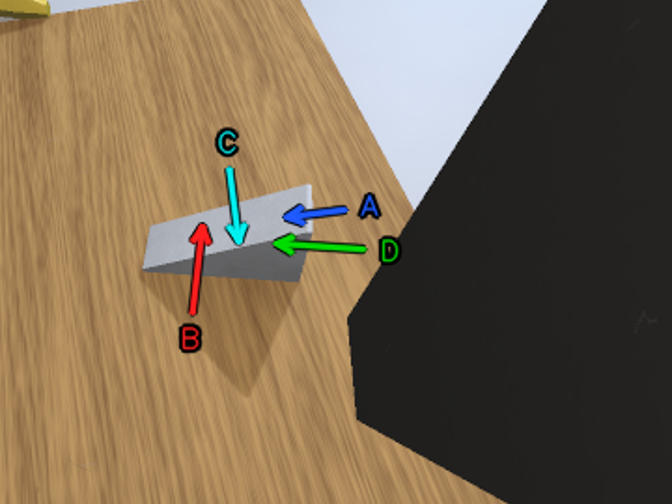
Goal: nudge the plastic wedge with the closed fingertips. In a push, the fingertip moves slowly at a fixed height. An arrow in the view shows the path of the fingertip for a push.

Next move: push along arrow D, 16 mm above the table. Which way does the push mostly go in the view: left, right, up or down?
left

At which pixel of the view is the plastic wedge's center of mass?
(246, 240)

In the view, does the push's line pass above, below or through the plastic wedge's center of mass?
Through it

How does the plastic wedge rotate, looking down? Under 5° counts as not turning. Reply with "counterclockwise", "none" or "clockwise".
none
